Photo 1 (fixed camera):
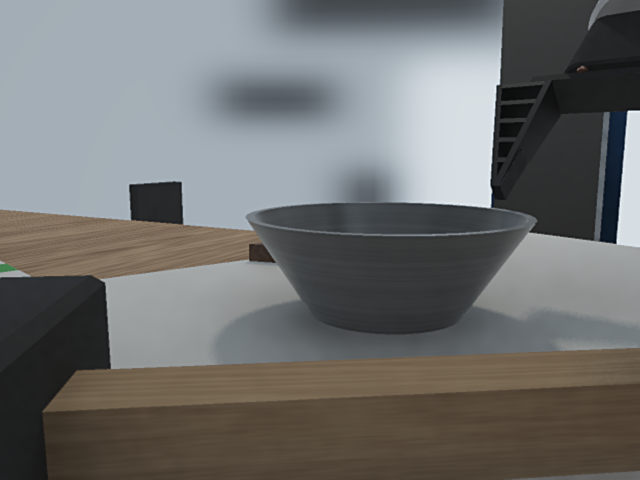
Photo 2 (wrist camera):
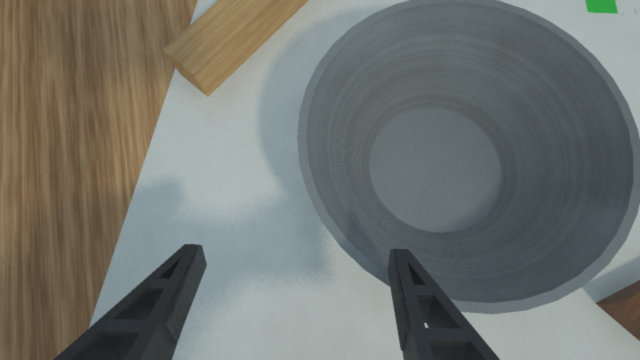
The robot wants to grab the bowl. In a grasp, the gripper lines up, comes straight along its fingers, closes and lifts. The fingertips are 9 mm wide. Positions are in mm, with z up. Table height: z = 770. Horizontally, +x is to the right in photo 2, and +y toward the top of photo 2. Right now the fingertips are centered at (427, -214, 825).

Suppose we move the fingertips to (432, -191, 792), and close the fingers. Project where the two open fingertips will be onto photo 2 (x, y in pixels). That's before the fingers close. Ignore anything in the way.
(247, 204) and (386, 207)

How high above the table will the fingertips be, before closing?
22 mm

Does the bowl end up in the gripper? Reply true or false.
false

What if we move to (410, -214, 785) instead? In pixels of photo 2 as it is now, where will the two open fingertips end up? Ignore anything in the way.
(196, 261) and (334, 264)

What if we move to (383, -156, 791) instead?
(146, 132) and (274, 134)
